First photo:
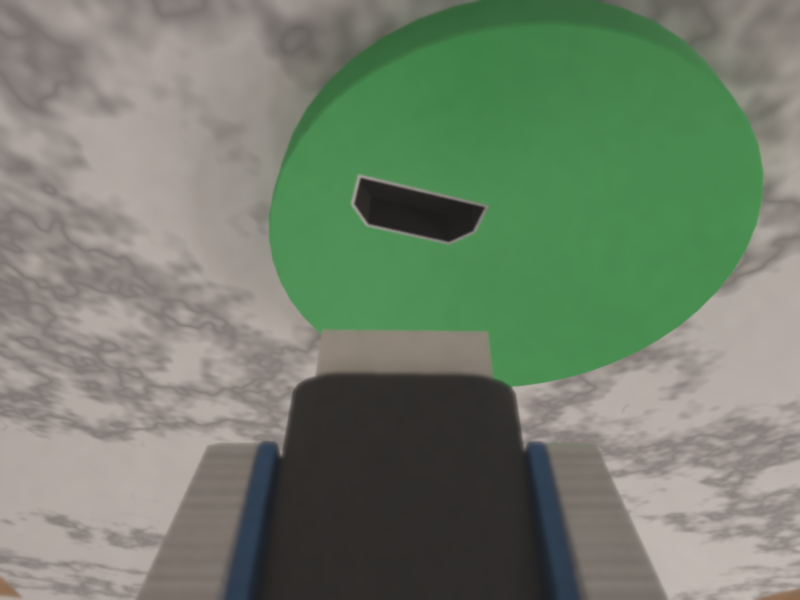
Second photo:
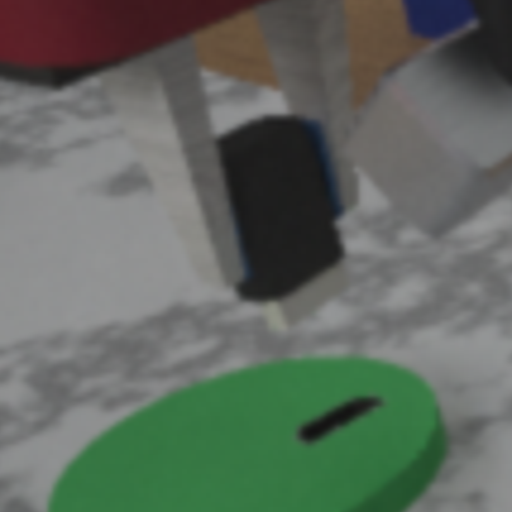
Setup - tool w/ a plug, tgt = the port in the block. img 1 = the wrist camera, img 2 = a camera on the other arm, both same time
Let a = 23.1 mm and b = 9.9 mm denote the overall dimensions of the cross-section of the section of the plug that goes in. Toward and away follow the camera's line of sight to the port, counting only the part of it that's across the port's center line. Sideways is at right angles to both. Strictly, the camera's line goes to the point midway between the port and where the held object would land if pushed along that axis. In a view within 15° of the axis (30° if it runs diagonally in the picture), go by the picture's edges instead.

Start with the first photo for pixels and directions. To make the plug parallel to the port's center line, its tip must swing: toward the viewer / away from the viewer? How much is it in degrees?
0 degrees
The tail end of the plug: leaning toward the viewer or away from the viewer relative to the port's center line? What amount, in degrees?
0 degrees
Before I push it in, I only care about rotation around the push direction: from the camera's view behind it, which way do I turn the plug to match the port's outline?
Clockwise
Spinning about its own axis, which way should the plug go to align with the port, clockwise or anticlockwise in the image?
It should go clockwise.
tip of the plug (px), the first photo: x=404, y=349
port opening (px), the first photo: x=416, y=213
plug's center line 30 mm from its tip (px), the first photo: x=401, y=572
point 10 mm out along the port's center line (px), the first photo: x=415, y=250
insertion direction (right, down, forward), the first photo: [0.03, -0.76, 0.65]
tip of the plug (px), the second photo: x=305, y=306
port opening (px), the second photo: x=337, y=417
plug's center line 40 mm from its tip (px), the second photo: x=250, y=152
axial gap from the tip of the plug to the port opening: 31.6 mm
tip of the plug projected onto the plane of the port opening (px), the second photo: x=342, y=415
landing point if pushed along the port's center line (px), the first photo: x=409, y=211
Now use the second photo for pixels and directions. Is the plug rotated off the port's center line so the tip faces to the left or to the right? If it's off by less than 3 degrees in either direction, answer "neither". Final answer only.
neither
